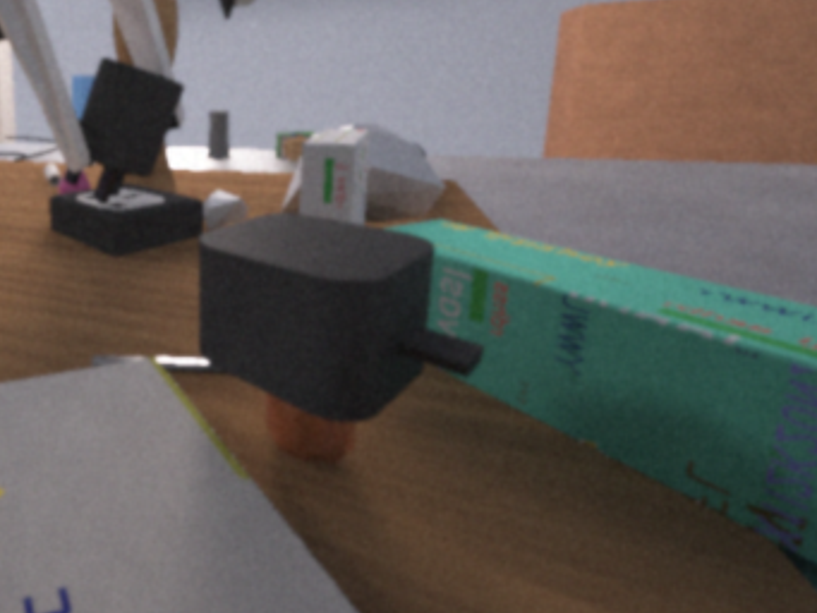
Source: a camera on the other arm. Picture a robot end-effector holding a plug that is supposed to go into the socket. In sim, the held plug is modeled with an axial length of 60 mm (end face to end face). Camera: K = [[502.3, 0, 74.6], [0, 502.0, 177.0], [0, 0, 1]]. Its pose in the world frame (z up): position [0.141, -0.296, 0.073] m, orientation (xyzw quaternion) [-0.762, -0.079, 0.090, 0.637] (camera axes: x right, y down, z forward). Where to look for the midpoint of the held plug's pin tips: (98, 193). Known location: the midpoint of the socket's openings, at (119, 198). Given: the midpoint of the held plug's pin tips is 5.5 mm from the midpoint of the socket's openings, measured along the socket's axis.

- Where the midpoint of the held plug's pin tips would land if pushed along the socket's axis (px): (98, 204)
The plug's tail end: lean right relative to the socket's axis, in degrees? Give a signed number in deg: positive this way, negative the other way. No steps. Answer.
21
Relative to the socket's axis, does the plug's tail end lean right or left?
Right
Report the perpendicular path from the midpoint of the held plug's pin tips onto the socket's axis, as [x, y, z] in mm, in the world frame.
[7.5, 15.0, 0.0]
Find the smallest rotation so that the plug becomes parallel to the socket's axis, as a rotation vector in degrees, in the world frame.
[2, -21, 0]
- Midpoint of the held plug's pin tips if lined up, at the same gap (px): (119, 187)
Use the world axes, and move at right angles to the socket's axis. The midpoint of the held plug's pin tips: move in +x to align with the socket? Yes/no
Yes
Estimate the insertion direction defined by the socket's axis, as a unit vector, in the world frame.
[0.00, 0.00, -1.00]
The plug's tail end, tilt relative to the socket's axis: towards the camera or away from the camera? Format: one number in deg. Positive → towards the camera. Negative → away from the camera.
1
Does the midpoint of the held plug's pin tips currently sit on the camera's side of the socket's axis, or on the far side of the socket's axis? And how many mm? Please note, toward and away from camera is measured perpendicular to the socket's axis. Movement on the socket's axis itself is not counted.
Hard to tell from this view: probably between 33 mm to the camera's side and 10 mm to the camera's side. A closer look or another angle would help.
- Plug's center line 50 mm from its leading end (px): (135, 91)
